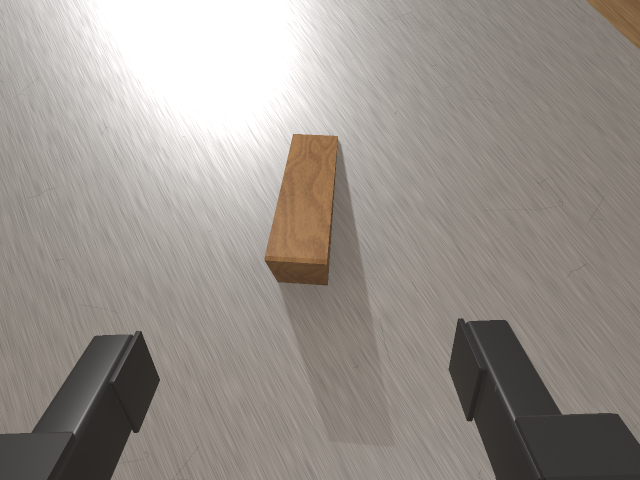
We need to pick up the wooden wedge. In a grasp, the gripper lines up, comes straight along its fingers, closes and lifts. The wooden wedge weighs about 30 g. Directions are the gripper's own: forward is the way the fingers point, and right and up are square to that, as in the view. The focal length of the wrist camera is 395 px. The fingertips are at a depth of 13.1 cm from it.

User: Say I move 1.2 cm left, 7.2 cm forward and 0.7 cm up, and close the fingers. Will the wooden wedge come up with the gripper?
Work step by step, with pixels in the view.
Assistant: Open fingertips: [175, 230] and [384, 221]
Their height above the table: 2.0 cm
Way in: clear.
The fingers overlap it by 3.4 cm from their tips.
Width at the pads: 2.8 cm
Once gripped, the pads press on it head-on.
Weight: about 30 g
Center of mass: [306, 217]
The pads can hold that.
Answer: Yes

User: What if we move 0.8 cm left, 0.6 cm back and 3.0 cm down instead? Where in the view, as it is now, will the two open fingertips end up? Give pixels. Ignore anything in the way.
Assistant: [146, 426] and [424, 416]

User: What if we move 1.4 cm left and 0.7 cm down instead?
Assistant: [117, 371] and [409, 360]

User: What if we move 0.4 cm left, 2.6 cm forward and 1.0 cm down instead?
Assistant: [170, 323] and [418, 313]

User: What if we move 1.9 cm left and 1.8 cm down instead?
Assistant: [112, 393] and [391, 382]
